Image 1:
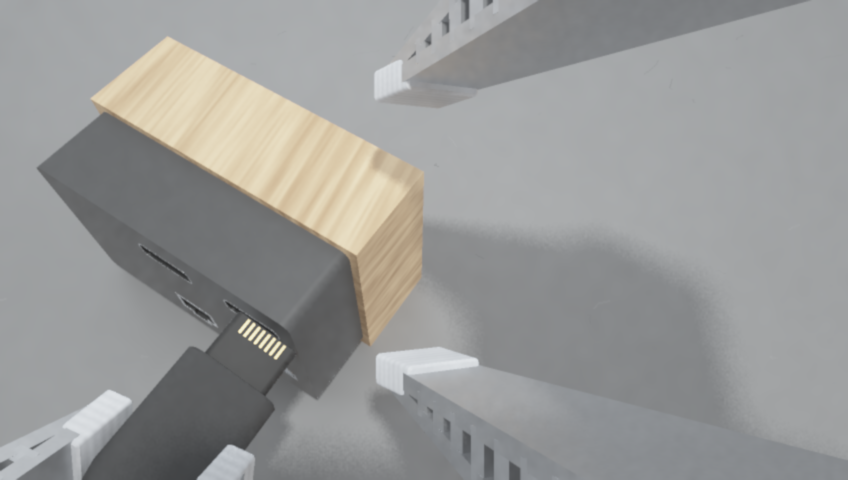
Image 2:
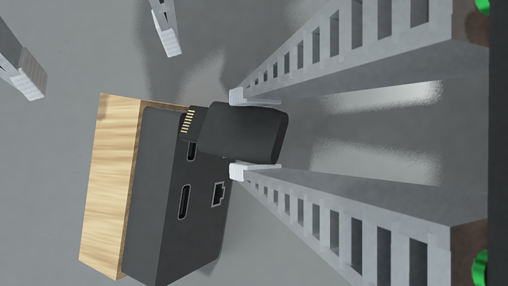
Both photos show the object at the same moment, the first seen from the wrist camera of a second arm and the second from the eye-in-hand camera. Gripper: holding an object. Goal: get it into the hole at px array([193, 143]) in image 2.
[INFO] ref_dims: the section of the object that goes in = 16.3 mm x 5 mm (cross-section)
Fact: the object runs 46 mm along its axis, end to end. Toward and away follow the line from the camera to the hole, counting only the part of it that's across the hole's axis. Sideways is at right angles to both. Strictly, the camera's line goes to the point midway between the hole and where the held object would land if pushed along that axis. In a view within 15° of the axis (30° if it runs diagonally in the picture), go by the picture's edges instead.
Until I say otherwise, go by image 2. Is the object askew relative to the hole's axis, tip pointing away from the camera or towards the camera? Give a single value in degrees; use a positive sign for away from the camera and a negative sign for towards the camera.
0.3
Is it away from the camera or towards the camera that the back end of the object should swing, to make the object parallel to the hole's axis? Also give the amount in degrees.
0.3° away
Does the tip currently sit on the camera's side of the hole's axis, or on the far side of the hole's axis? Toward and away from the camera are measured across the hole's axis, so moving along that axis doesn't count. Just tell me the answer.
camera's side
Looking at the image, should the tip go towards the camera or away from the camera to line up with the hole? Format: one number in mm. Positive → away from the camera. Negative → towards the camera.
11.1
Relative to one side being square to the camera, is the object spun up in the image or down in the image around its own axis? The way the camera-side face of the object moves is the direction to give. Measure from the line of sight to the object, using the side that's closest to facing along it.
up
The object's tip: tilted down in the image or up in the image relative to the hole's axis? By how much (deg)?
1.4° down
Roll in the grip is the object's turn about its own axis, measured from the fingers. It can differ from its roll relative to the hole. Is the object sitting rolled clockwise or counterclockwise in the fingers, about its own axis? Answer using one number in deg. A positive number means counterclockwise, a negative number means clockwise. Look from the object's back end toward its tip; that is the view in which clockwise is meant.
-20.8
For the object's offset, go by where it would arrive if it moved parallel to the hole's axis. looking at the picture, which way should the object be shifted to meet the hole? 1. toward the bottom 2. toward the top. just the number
1
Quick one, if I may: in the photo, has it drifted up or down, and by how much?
Up, 8.7 mm
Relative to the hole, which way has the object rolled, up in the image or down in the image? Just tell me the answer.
up
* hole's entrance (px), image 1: (251, 320)
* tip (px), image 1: (267, 333)
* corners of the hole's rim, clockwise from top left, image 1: (223, 298), (276, 333), (280, 341), (228, 308)
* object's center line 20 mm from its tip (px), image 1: (208, 407)
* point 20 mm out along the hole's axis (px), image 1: (195, 386)
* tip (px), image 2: (187, 122)
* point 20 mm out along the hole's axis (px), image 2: (227, 151)
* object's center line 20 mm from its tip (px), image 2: (223, 129)
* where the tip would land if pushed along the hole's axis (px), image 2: (182, 121)
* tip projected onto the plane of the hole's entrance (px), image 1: (275, 324)
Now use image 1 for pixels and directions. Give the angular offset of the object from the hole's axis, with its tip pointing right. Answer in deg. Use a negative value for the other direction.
-1.3
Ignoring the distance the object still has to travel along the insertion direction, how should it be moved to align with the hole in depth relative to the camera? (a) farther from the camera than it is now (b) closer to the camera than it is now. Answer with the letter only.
a
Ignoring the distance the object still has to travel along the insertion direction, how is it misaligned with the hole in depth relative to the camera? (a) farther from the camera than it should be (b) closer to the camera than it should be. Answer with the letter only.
b
